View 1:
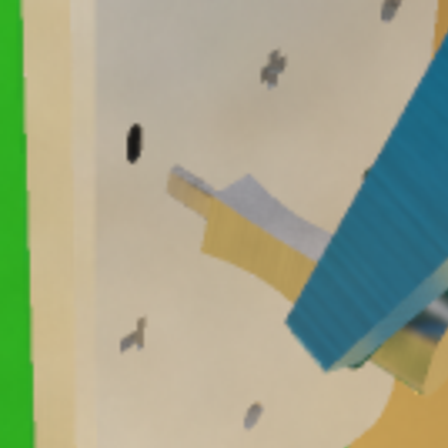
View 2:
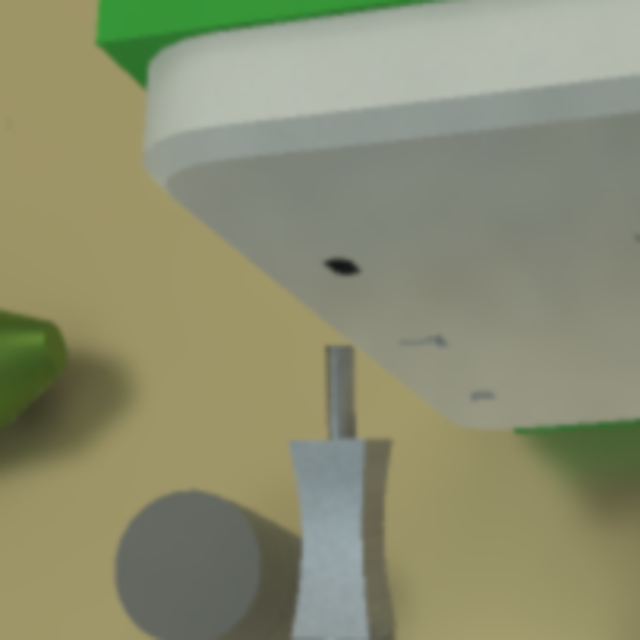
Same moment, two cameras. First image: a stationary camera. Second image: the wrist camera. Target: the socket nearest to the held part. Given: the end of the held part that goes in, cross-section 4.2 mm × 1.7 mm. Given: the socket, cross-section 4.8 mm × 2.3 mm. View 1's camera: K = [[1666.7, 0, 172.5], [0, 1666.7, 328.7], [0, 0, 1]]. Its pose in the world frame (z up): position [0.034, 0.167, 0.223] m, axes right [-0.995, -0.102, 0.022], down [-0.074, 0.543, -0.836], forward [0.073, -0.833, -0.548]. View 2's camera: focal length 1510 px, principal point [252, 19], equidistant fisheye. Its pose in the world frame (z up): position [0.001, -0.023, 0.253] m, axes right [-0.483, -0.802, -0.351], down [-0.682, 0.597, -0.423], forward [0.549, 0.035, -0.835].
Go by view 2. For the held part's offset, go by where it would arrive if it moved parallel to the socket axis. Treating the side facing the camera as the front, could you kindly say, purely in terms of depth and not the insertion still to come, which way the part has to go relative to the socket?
Toward the front

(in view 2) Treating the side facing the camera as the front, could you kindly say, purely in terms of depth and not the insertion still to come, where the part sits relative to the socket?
Behind it

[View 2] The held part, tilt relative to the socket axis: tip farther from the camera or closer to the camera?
closer

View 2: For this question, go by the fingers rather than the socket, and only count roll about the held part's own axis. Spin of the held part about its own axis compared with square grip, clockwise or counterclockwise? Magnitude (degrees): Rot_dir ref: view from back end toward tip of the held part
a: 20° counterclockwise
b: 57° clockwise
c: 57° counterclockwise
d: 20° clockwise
a

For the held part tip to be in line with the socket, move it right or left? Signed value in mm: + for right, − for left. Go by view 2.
0.2

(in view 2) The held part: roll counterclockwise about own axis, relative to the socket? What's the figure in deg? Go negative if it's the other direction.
1
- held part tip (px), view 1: [172, 179]
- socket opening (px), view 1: [134, 143]
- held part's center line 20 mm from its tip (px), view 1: [304, 263]
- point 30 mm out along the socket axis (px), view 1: [342, 225]
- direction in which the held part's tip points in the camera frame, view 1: [-0.75, -0.51, 0.42]
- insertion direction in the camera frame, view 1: [-0.78, -0.36, 0.51]
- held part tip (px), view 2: [339, 345]
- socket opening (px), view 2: [342, 267]
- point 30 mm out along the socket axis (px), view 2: [338, 611]
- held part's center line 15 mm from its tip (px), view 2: [343, 516]
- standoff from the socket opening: 6.5 mm
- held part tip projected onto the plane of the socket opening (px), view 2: [340, 274]
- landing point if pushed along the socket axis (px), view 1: [129, 162]
